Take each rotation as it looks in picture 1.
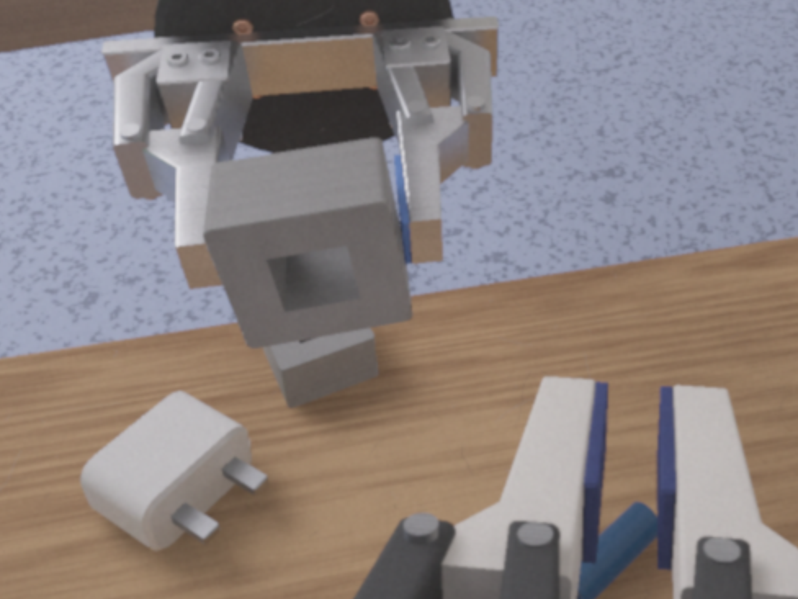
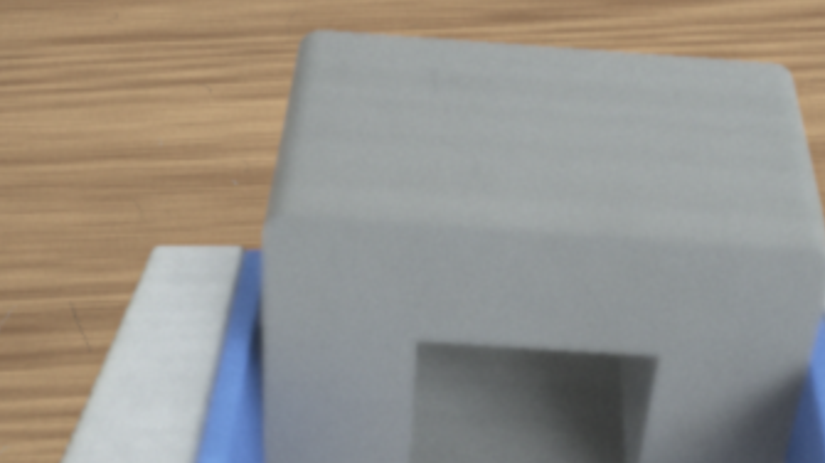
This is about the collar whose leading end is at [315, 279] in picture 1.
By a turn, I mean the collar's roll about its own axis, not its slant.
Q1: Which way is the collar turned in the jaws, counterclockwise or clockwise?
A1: counterclockwise
